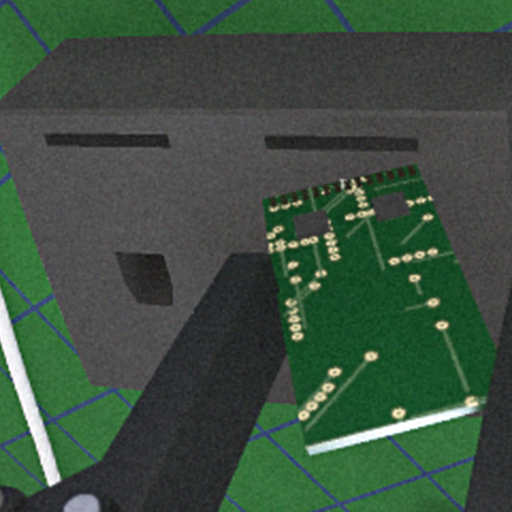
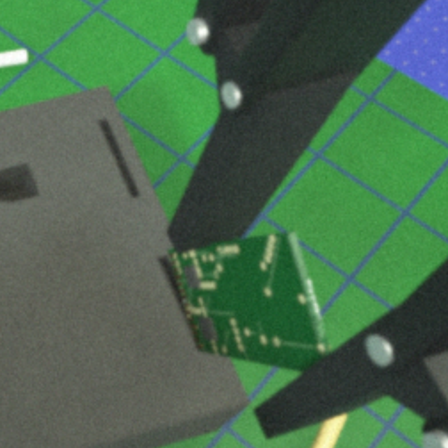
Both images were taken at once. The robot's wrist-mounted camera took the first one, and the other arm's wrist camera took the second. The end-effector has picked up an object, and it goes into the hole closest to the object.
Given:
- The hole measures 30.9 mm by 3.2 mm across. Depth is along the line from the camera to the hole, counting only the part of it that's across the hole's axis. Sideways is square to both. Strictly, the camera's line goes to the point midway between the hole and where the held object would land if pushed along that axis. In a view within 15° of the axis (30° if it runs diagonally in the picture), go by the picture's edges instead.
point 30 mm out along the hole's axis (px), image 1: (292, 235)
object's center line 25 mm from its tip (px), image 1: (361, 260)

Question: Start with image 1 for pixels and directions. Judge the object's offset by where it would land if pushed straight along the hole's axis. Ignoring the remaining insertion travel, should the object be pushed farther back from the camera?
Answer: No.

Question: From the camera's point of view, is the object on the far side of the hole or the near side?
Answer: The far side

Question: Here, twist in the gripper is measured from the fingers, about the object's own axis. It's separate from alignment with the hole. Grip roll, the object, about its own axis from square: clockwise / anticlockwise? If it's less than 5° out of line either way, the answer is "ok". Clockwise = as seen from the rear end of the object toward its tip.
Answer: ok

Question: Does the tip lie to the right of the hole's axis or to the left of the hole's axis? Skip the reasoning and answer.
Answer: right
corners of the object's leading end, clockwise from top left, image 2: (167, 249), (172, 247), (202, 349), (197, 350)

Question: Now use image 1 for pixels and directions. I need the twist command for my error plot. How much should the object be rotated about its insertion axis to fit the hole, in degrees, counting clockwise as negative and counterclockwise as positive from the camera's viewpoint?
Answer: -2°
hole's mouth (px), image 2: (181, 302)
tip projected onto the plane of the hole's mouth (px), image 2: (176, 312)

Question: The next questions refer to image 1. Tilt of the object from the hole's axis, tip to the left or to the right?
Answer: left
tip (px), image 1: (339, 184)
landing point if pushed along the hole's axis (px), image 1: (353, 155)

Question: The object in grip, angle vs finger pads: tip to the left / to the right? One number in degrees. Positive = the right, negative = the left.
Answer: -24
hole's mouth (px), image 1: (339, 143)
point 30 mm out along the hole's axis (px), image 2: (209, 258)
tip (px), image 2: (184, 299)

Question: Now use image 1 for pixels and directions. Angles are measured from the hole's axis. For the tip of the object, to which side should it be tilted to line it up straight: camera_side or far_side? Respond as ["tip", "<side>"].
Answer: ["tip", "camera_side"]

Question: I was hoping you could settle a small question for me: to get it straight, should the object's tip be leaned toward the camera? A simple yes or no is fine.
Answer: Yes

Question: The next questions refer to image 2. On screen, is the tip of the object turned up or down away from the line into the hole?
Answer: up

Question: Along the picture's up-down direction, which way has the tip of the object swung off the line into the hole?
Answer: Upward

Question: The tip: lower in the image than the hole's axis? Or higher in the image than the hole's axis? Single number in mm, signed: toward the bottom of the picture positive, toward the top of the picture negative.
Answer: 3

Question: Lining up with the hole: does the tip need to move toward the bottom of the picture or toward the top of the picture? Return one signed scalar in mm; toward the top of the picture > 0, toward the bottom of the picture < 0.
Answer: 3
